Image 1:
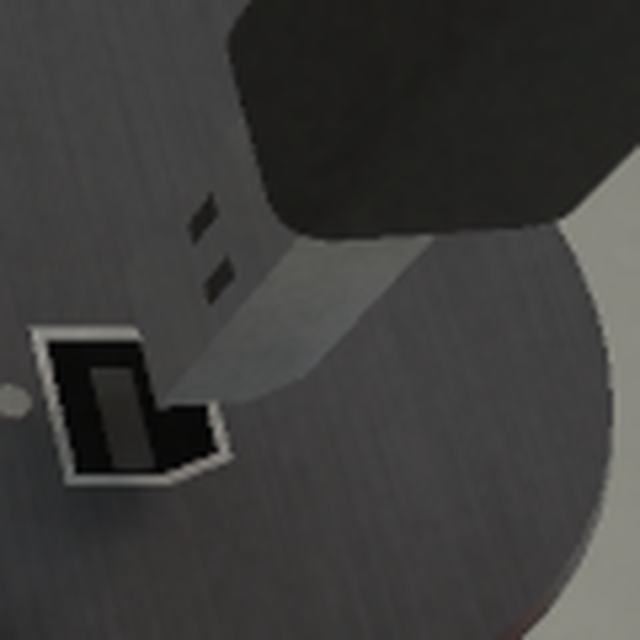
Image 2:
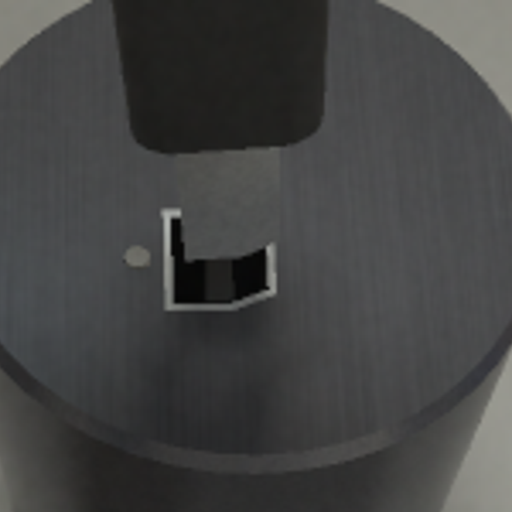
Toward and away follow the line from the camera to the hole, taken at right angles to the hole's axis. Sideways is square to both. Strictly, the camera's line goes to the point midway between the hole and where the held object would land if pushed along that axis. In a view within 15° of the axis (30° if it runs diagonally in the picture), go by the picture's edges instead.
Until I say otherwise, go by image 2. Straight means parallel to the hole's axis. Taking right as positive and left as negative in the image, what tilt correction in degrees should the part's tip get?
-5°
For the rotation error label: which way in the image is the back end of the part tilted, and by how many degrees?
Left, 5°
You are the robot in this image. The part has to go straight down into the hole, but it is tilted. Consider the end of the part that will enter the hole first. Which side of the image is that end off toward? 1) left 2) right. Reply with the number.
2
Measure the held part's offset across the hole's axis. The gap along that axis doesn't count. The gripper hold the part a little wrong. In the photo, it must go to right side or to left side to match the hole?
Left side
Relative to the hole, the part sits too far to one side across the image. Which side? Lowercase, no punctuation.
right
